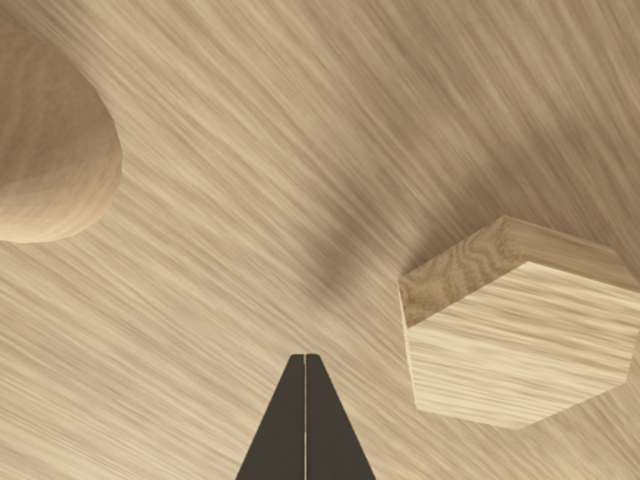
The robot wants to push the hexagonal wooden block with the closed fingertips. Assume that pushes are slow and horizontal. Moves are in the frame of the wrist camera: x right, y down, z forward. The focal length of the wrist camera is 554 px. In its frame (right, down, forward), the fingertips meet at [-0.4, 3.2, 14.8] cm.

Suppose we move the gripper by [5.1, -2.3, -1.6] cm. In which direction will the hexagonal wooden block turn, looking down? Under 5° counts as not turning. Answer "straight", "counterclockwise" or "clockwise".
clockwise

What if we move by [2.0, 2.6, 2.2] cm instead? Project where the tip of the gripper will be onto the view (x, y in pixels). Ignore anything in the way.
[372, 429]
